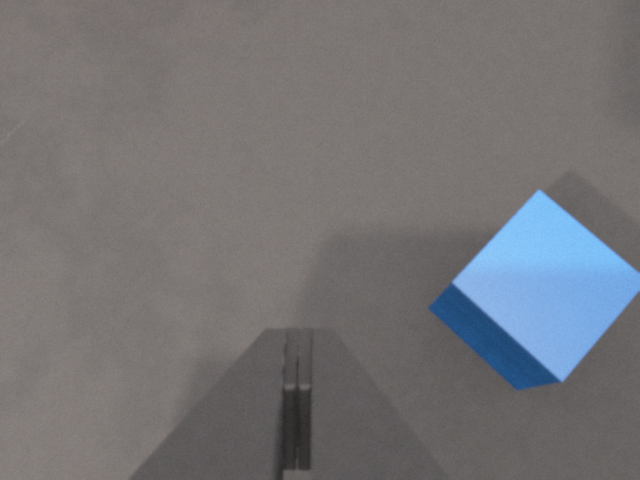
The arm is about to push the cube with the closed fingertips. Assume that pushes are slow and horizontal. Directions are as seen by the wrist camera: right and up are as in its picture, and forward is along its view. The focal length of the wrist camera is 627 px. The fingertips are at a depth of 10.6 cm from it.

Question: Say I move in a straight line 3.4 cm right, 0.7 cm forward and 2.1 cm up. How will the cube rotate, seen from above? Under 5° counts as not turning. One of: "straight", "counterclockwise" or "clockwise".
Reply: clockwise
